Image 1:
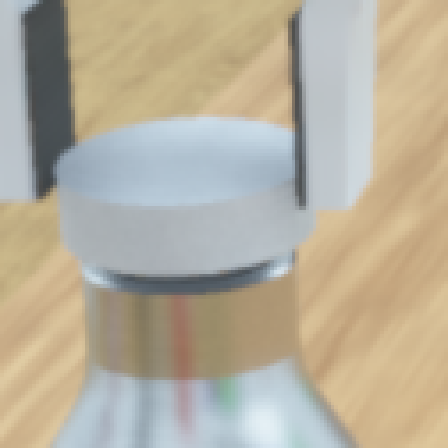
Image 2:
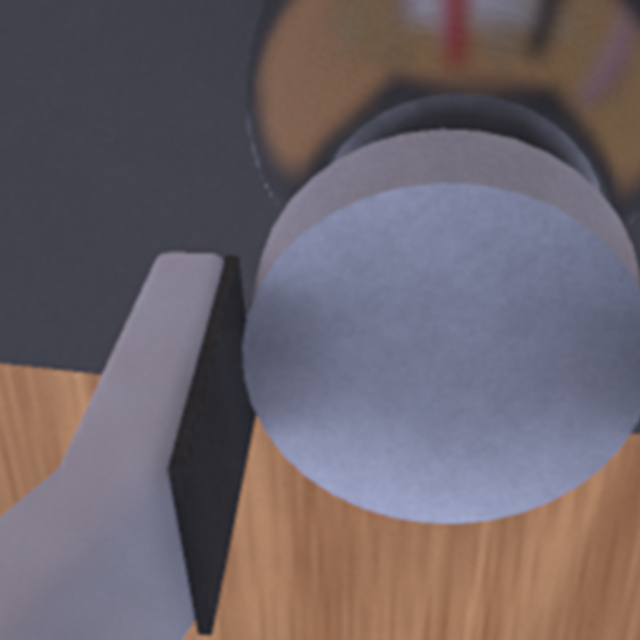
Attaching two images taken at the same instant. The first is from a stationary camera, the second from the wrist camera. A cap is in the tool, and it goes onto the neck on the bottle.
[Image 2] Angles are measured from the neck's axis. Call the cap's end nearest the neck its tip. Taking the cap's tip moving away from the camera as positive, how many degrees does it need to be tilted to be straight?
-3°
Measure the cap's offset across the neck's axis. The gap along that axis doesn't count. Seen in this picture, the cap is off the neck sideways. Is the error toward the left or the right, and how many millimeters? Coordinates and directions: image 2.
Toward the left, 1 mm
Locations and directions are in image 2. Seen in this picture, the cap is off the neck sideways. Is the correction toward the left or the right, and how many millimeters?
Toward the right, 1 mm
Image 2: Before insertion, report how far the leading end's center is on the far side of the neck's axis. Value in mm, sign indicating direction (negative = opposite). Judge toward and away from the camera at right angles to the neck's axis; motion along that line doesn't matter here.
-3
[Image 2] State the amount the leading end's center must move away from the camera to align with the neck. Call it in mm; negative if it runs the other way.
3
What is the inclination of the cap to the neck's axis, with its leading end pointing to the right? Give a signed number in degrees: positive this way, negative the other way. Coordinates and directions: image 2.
0
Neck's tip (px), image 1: (188, 256)
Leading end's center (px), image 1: (190, 229)
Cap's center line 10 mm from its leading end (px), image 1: (185, 169)
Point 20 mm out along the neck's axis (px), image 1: (181, 133)
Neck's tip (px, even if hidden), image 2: (460, 298)
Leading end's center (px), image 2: (449, 306)
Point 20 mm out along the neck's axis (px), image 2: (460, 417)
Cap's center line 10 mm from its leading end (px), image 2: (449, 361)
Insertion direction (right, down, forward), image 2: [-0.01, -0.63, 0.78]
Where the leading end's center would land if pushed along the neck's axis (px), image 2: (449, 278)
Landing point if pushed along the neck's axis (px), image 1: (192, 261)
